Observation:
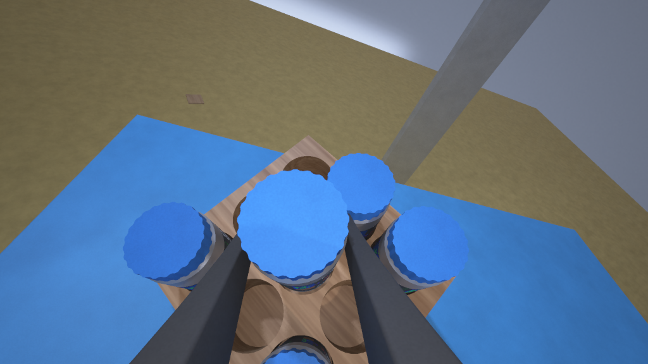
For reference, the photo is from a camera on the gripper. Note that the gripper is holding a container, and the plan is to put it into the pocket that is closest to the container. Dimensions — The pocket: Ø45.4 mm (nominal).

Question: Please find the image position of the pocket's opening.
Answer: (303, 261)

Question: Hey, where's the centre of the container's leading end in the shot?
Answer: (303, 260)

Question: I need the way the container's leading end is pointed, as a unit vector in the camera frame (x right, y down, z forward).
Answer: [-0.04, 0.41, 0.91]

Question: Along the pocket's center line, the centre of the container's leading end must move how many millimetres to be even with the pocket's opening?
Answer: Can't tell exactly when looking along the axis: about 0 to 18 mm. A side view would settle it.

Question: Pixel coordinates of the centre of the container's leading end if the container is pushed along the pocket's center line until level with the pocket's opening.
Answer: (303, 261)

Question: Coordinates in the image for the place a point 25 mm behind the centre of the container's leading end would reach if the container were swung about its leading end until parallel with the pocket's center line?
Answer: (301, 252)

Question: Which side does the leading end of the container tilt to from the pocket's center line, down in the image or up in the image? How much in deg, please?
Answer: Up, 2.5°

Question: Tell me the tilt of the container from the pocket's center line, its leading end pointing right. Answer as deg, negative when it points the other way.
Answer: -0.5

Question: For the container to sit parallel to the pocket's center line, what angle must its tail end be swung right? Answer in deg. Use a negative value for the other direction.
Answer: -0.5
